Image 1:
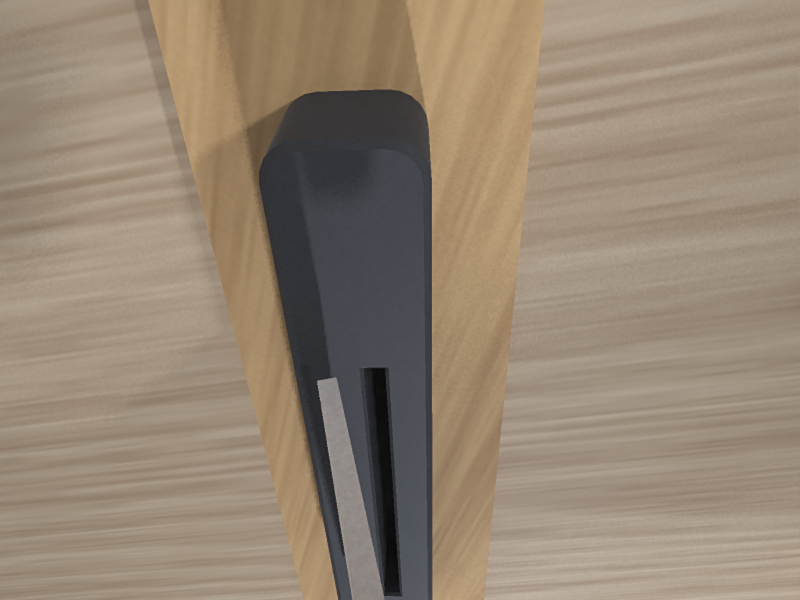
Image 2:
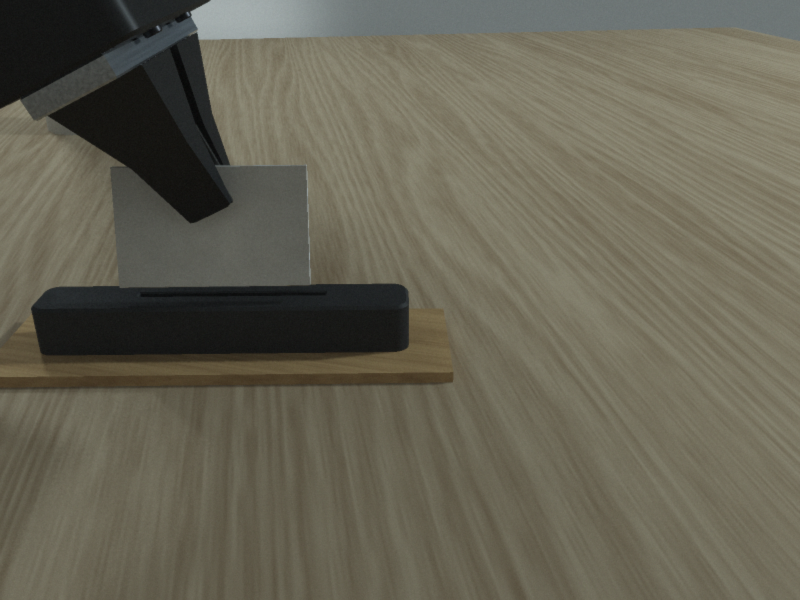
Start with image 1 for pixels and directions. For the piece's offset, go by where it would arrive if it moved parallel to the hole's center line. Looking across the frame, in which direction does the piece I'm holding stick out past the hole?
To the left.

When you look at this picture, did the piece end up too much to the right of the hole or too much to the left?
left

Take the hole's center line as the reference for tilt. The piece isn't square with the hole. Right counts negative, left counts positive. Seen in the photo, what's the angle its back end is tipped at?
-14.1°

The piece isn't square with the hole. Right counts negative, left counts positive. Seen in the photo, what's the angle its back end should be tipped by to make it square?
14.1°

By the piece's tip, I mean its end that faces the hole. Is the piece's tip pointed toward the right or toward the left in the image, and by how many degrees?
Toward the left, 14.1°

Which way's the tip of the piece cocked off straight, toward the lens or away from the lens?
Away

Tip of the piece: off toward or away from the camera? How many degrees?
Away, 1.7°

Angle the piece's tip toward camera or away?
toward

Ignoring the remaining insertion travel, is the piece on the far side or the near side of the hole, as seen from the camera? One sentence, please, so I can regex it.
It is on the near side.

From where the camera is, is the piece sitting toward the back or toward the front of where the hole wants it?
front
